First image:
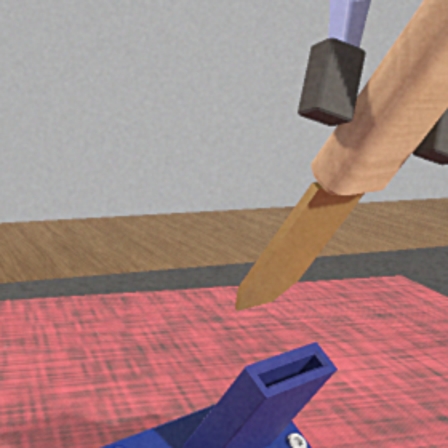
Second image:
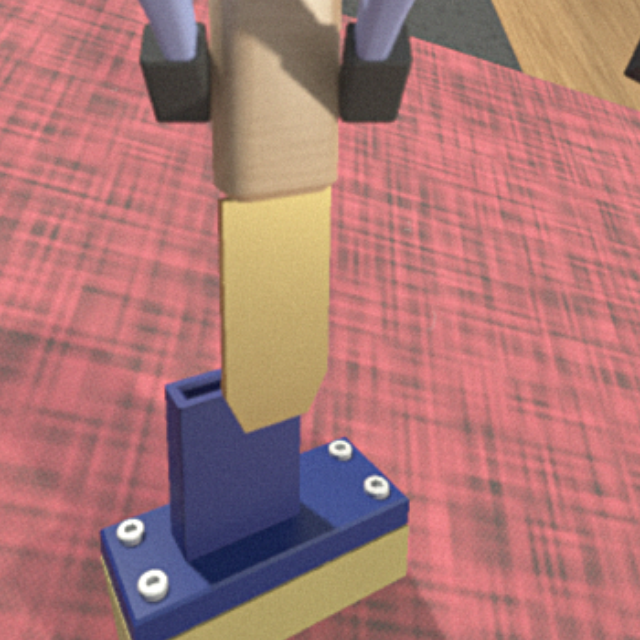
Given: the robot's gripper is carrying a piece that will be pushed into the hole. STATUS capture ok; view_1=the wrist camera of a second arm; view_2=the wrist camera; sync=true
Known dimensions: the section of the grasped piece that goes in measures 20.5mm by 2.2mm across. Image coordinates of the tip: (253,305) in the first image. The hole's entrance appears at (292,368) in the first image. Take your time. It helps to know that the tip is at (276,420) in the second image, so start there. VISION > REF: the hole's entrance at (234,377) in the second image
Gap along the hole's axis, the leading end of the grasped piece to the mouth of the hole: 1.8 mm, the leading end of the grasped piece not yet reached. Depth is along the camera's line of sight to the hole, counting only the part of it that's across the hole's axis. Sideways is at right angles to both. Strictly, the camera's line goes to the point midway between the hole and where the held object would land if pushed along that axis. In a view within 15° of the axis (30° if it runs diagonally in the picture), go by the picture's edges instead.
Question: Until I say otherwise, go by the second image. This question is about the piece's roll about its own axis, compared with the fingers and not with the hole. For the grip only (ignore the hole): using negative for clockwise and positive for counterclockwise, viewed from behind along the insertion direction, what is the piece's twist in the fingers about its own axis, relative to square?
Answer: 28°
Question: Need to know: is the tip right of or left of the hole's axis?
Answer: right
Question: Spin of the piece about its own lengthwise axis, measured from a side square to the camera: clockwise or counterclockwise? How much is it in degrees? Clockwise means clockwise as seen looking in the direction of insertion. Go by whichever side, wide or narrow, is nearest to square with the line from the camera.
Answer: counterclockwise, 28°
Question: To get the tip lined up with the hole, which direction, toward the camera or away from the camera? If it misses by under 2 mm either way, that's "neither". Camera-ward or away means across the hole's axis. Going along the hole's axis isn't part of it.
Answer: away
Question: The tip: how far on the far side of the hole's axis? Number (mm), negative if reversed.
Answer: -17.2
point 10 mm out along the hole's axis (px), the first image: (313,343)
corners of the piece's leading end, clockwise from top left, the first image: (234,307), (269,299), (271,302), (237,311)
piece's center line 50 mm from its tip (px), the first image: (359,160)
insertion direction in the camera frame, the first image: [-0.44, 0.69, 0.58]
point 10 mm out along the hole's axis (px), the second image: (233,334)
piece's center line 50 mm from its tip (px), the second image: (276,153)
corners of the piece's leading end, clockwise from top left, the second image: (243,429), (305,408), (308,411), (245,433)
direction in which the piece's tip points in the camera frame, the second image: [0.00, 0.98, 0.22]
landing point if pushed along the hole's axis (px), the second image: (276,429)
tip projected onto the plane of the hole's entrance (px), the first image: (250,309)
